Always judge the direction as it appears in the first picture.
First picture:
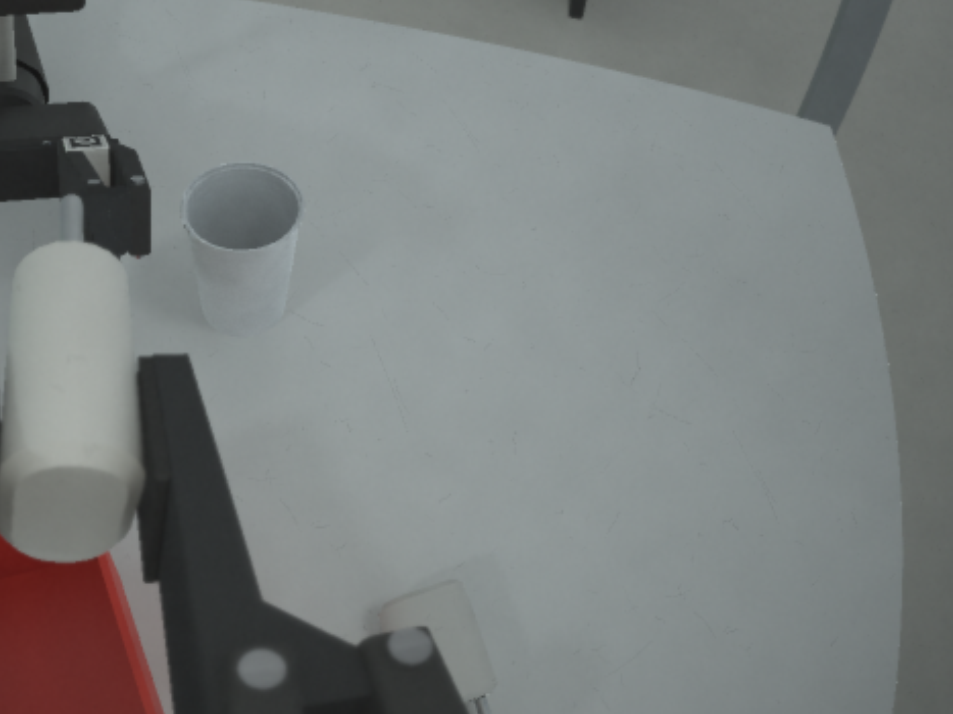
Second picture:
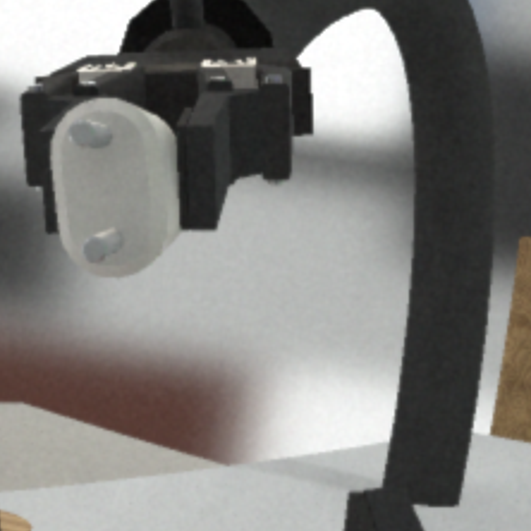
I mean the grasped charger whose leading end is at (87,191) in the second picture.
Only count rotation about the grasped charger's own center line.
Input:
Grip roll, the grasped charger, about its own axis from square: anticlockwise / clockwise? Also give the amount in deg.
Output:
5° clockwise
